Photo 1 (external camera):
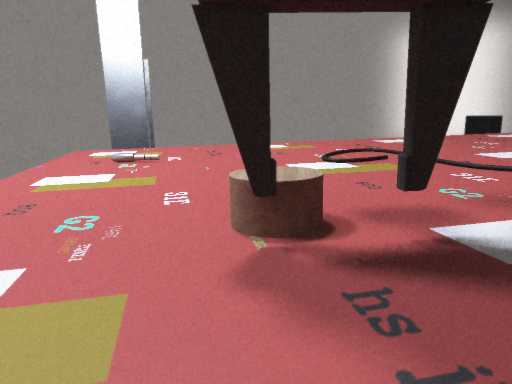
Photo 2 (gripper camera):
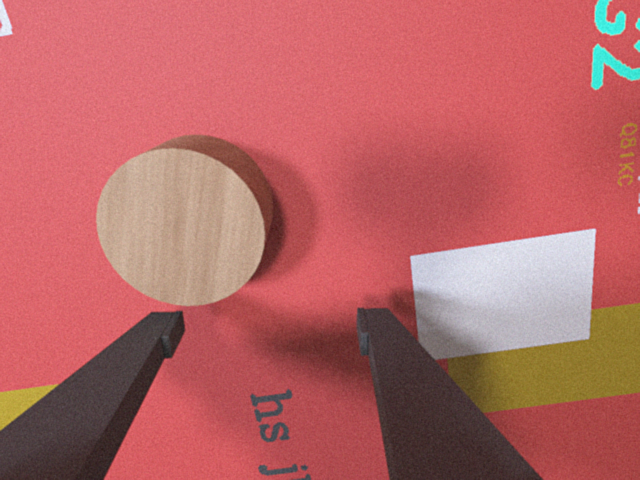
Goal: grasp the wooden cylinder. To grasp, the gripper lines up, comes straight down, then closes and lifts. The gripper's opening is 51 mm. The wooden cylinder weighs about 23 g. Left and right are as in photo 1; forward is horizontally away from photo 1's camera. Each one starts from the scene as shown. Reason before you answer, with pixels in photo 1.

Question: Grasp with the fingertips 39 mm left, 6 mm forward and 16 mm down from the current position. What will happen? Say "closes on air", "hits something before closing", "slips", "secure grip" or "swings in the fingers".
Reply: Open fingertips: [183, 229] and [302, 224]
Their height above the table: 5 mm
Way in: a finger hits the wooden cylinder at [304, 178].
Answer: hits something before closing

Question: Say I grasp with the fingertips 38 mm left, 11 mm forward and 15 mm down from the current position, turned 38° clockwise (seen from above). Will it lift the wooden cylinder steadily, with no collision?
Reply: Open fingertips: [203, 214] and [298, 230]
Their height above the table: 6 mm
Way in: clear.
The fingers overlap it by 19 mm from their tips.
They only catch its edge, so the first finger pushes it aside.
Answer: No

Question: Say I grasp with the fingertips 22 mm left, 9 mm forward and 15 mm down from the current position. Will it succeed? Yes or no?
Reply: Open fingertips: [224, 224] and [340, 219]
Their height above the table: 6 mm
Way in: clear.
The fingers overlap it by 19 mm from their tips.
They meet a corner or a slope.
That's too steep for friction to hold.
Answer: No

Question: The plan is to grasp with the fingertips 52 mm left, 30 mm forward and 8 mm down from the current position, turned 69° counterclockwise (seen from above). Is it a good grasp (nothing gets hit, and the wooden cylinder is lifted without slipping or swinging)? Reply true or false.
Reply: Open fingertips: [194, 210] and [235, 187]
Their height above the table: 13 mm
Way in: clear.
Between the pads: nothing. They close 2 mm to the side of it.
Answer: false

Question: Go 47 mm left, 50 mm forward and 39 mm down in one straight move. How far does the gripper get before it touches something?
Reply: Path of the gripper's tip: [338, 192] to [233, 244]
Height above the table: 21 mm to -18 mm
After 7 mm, a finger hits the wooden cylinder at [262, 181].
Answer: About 7 mm
